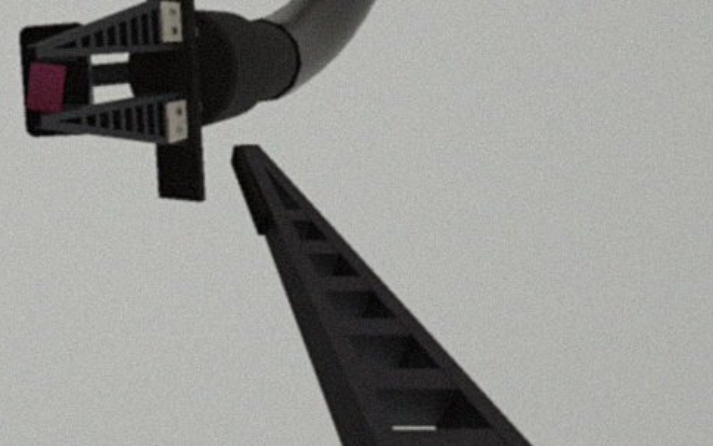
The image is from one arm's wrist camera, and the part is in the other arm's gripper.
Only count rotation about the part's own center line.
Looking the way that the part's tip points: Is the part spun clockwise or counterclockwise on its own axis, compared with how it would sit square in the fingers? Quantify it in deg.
10.8° counterclockwise
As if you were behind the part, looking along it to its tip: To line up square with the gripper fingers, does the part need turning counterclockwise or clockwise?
clockwise
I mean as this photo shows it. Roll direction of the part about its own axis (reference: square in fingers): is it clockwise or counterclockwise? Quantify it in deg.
10.8° clockwise
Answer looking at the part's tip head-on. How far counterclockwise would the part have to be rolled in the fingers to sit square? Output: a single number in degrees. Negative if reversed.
10.8
